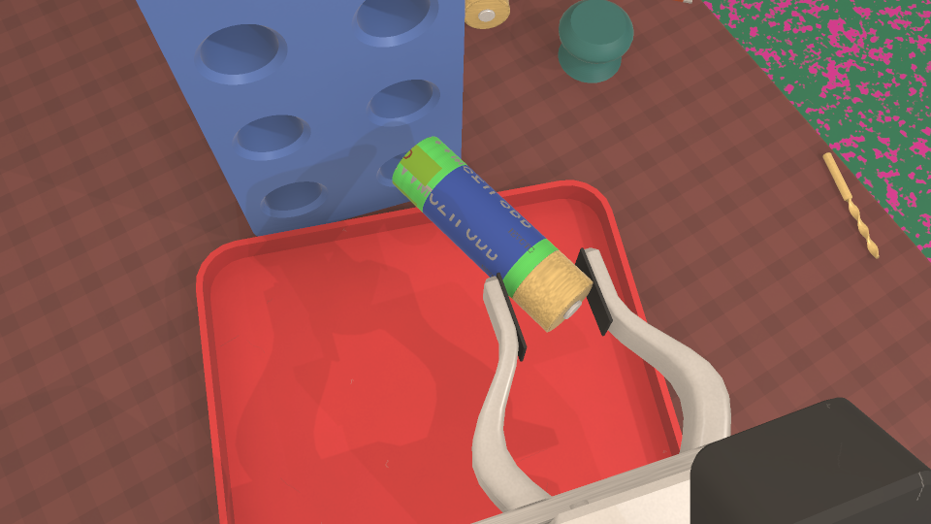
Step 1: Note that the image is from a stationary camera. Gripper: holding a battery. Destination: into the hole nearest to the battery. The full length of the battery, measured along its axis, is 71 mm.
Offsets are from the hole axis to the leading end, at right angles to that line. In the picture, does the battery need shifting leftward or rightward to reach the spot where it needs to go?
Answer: It needs shifting rightward.
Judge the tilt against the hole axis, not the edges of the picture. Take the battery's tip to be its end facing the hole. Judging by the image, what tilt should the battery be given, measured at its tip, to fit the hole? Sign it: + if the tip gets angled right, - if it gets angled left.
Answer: 26°
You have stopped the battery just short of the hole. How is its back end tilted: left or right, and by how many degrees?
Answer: Right, 26°
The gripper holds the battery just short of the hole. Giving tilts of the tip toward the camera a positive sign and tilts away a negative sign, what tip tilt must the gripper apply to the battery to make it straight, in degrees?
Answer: -5°
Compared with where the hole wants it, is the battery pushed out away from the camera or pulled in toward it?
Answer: Pushed out
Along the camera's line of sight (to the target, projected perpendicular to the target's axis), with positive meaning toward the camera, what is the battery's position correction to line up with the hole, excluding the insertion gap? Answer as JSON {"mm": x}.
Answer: {"mm": 4.4}
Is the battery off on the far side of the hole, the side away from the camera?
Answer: Yes
